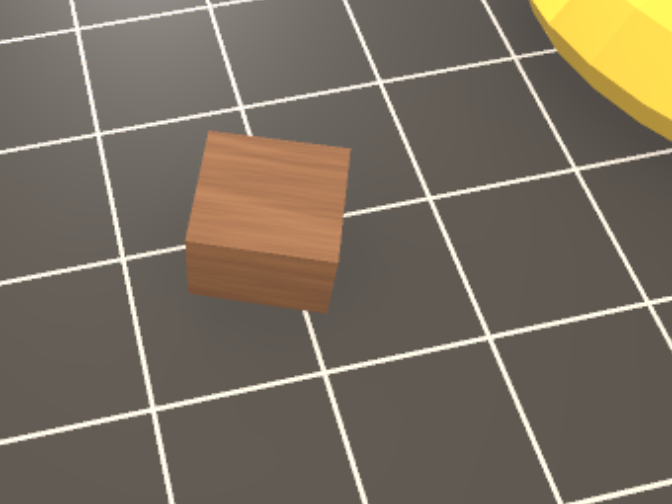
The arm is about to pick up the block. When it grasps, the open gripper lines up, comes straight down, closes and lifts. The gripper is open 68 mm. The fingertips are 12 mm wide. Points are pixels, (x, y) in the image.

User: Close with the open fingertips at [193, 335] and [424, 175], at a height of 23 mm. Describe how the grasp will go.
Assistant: It slips out as the fingers close.
